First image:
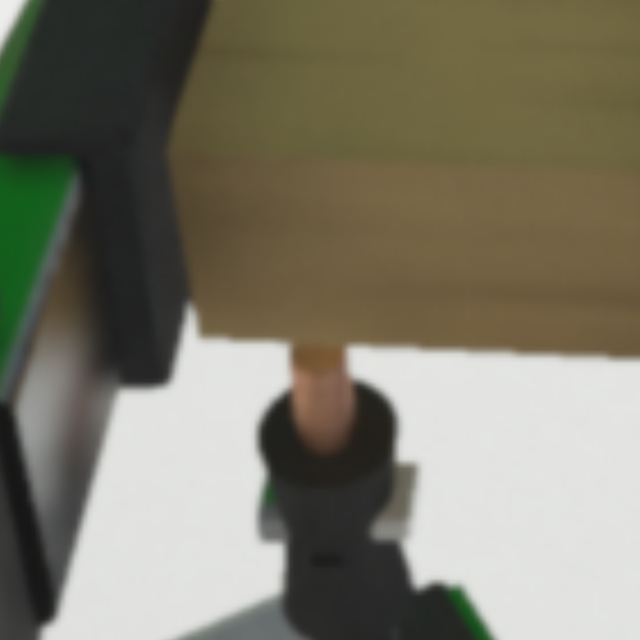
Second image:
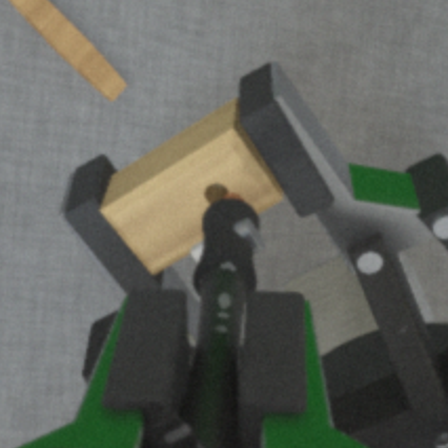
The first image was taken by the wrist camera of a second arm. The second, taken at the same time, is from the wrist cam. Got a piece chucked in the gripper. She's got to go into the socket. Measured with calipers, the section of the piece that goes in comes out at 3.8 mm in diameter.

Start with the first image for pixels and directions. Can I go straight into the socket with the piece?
Not yet. Shift the piece 3.9 mm to the right and 1.3 mm nearer to the camera. Then push it straight in.
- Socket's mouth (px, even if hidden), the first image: [373, 268]
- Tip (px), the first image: [317, 351]
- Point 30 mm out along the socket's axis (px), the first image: [404, 575]
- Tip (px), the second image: [233, 202]
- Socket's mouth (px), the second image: [216, 194]
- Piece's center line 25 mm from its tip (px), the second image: [224, 282]
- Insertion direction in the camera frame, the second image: [0.02, -0.57, 0.82]
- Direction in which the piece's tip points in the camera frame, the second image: [0.02, -0.57, 0.82]
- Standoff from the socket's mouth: 8.0 mm
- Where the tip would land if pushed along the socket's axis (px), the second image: [235, 181]
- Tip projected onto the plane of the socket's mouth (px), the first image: [305, 260]
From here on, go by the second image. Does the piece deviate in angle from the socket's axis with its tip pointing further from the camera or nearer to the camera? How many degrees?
0°
